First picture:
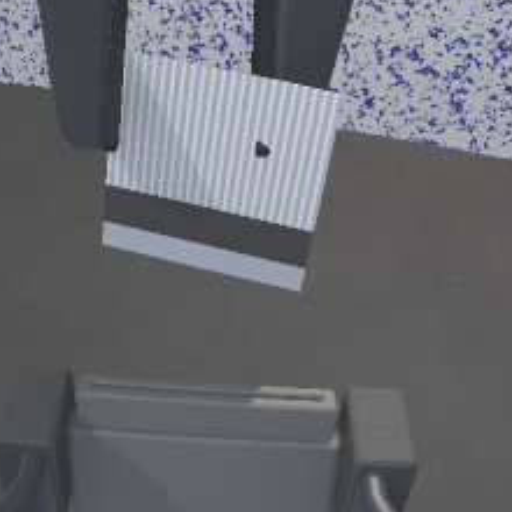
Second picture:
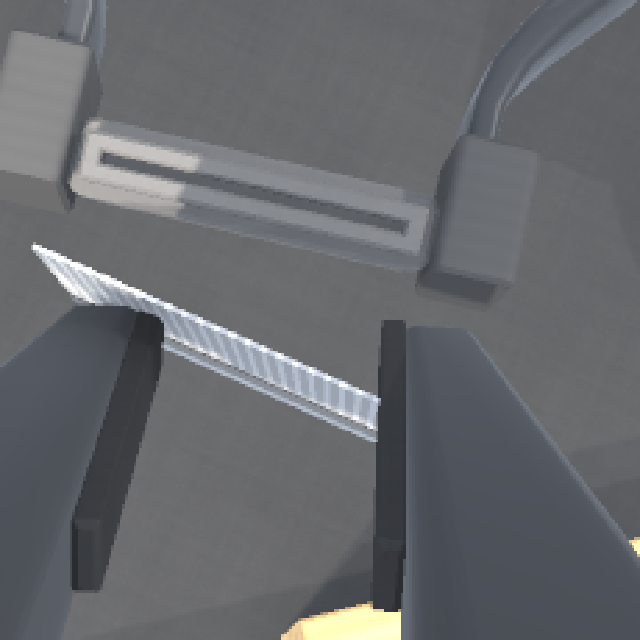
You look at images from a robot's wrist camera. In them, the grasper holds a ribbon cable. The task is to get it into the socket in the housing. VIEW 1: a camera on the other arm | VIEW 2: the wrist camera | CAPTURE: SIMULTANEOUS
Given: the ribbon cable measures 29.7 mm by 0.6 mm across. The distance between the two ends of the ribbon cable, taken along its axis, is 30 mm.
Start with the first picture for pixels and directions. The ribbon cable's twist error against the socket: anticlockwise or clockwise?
The twist error is clockwise.
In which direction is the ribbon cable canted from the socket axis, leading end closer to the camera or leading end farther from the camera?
farther
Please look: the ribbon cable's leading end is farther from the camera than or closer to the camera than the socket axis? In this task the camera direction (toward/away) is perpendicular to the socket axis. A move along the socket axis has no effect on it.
farther
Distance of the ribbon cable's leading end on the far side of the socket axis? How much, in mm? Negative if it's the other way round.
17.0
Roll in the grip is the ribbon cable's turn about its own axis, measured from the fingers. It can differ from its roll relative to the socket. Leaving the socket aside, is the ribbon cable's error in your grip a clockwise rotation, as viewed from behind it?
Yes
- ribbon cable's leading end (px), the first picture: [199, 266]
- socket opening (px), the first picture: [208, 391]
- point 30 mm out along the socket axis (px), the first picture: [222, 171]
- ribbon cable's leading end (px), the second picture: [233, 375]
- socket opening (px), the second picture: [253, 192]
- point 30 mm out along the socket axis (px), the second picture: [247, 176]
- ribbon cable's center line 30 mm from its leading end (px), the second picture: [212, 326]
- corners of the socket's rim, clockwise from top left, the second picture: [103, 151], [404, 221], [402, 233], [101, 163]
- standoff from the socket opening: 10.1 mm
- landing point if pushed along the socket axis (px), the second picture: [236, 369]
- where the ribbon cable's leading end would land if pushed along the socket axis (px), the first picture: [196, 327]
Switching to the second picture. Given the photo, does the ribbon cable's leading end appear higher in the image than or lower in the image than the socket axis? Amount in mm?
lower, 17.1 mm
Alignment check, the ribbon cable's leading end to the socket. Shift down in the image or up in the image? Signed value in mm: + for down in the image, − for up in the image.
-17.1
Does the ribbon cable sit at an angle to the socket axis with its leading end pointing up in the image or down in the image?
down
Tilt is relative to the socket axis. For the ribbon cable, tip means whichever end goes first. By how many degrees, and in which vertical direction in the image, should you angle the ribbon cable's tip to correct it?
10° up
